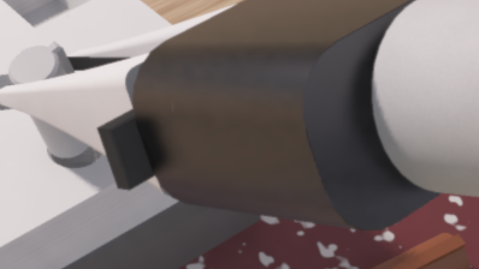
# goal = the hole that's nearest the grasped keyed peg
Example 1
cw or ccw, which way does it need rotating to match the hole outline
cw
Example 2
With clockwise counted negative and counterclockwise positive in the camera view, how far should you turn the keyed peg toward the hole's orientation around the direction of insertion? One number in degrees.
-5°
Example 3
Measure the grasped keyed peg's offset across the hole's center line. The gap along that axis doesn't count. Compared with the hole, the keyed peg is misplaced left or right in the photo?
Left
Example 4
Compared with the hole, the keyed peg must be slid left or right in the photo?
Right
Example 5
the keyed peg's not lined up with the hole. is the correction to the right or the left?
to the right
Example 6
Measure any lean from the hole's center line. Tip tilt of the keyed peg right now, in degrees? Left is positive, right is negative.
-12°
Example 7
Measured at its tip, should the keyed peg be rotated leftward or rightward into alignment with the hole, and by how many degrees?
Leftward, 12°
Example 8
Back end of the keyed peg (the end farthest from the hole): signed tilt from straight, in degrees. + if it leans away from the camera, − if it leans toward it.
-12°
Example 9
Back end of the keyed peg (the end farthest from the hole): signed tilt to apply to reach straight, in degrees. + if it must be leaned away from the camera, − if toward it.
12°
